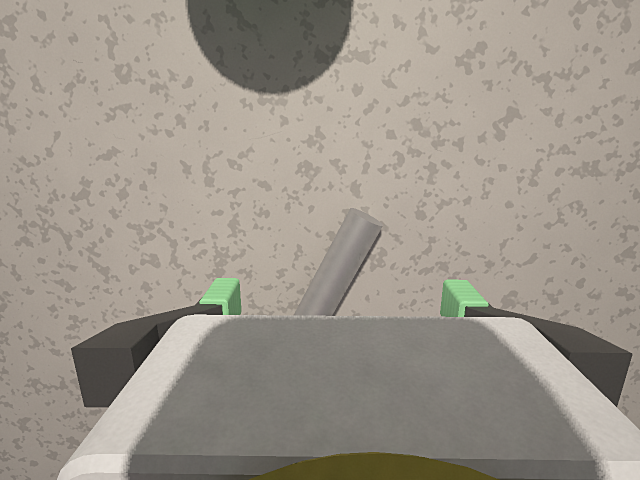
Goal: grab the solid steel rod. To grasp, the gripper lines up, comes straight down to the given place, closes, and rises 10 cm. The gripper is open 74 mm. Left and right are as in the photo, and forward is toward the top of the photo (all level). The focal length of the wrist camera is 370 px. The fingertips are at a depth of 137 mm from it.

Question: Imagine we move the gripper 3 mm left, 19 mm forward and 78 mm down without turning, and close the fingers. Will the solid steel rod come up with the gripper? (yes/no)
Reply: no

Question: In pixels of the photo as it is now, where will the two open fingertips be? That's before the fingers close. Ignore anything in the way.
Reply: [264, 203] and [397, 204]

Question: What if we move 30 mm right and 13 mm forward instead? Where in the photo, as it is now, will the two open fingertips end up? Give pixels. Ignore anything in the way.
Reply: [322, 264] and [530, 265]

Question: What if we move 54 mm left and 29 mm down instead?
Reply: [134, 266] and [299, 267]

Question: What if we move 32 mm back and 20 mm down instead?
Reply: [255, 340] and [420, 342]

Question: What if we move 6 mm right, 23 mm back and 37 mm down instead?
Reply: [272, 305] and [426, 306]

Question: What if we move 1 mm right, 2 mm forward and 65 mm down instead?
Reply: [269, 239] and [407, 240]

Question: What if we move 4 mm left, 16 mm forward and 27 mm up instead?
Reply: [201, 287] and [460, 289]

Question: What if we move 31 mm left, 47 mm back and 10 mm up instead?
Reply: [161, 418] and [353, 420]

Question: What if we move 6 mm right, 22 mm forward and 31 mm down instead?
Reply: [266, 218] and [437, 219]
